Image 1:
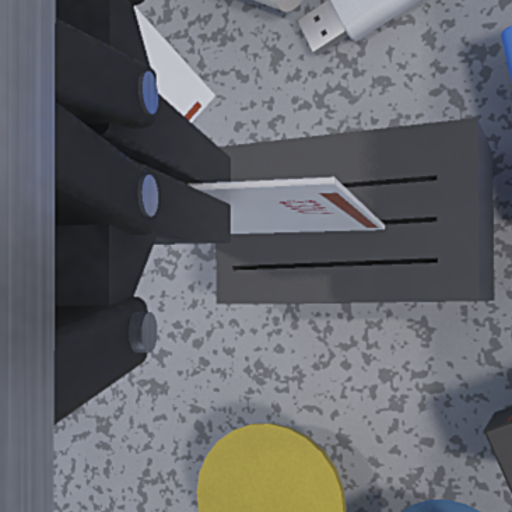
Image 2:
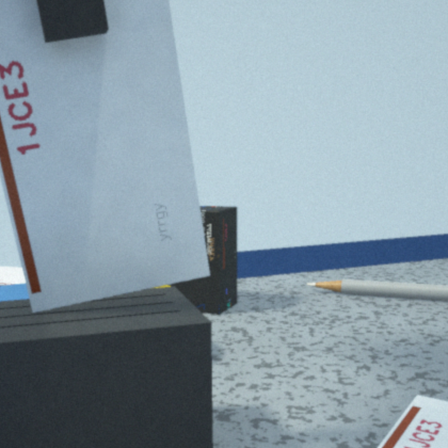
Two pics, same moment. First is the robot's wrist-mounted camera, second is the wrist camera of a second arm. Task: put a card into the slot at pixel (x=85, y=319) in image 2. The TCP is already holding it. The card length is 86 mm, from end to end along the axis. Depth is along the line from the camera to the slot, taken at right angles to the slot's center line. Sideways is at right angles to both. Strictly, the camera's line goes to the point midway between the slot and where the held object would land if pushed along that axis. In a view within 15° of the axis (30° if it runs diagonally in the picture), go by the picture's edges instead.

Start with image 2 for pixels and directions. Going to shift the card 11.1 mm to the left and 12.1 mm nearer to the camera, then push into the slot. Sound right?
No. Swing the card's back end 8° to the right, pivoting on its tip. Then make that move, and slide it straight in.

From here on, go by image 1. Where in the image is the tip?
(279, 230)

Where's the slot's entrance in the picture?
(328, 186)

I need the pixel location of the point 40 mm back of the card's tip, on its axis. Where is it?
(237, 216)

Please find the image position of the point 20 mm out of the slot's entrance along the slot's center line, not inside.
(303, 174)

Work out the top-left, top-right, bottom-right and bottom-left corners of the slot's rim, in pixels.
(235, 192), (432, 175), (432, 180), (235, 196)

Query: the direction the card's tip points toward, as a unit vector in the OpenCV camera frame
[0.30, -0.03, 0.95]

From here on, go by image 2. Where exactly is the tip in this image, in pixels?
(123, 293)

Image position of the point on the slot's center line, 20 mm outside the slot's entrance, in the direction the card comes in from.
(80, 248)

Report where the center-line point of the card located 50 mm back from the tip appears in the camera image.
(89, 120)

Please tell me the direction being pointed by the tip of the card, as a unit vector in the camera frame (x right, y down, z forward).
[0.17, 0.95, 0.27]

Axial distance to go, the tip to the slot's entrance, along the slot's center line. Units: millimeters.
3.6 mm

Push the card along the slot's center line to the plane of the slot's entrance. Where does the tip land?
(123, 305)

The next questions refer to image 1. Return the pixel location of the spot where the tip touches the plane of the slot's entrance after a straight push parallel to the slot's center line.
(283, 232)

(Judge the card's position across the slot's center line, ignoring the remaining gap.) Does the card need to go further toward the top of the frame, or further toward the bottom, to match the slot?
Further toward the top

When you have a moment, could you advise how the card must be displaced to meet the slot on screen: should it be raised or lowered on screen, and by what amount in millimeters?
Raised, 14.9 mm
